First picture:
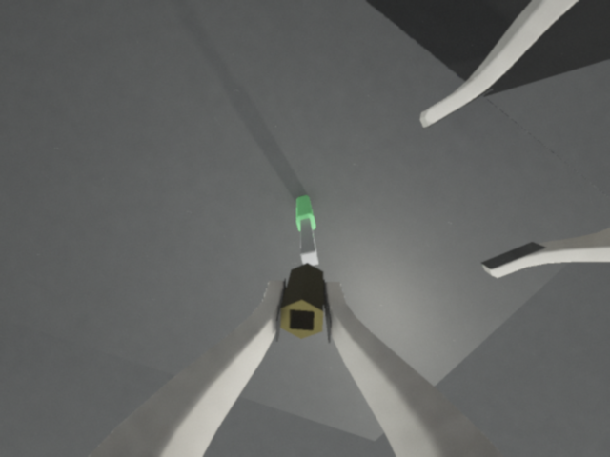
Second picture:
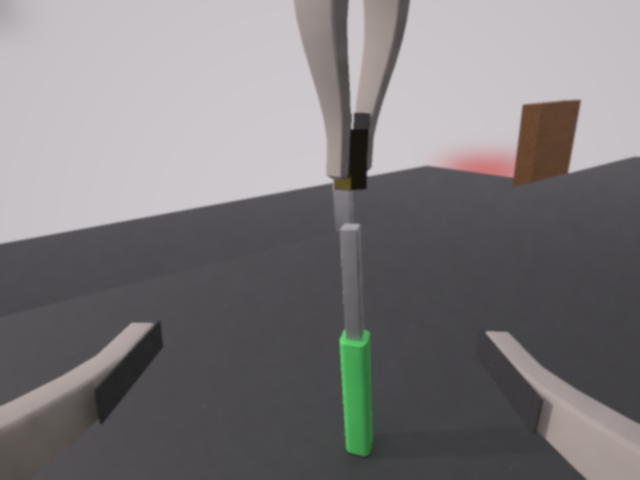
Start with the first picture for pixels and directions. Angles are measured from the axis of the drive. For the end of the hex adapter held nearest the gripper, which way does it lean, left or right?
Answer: left
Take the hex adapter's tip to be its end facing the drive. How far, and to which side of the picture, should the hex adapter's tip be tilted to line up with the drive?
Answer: 6.3° to the left
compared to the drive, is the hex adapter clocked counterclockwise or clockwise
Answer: clockwise
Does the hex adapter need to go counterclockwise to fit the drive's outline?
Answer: Yes
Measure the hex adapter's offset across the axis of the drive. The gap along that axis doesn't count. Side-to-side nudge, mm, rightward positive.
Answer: 2 mm
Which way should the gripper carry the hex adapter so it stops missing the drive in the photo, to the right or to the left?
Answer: It should carry it to the right.
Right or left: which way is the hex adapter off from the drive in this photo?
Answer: It's off to the left.
